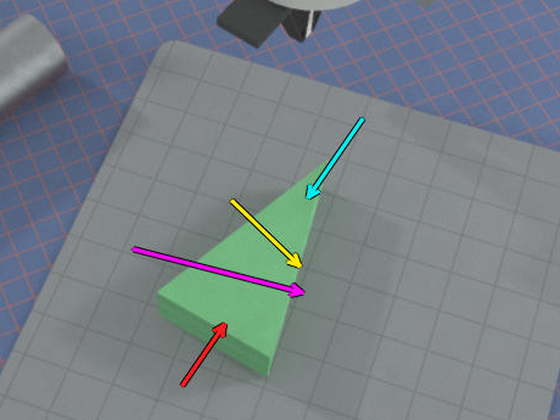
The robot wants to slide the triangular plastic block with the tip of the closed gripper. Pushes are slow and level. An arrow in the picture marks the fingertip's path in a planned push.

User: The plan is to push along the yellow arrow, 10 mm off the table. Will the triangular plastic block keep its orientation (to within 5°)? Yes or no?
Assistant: No
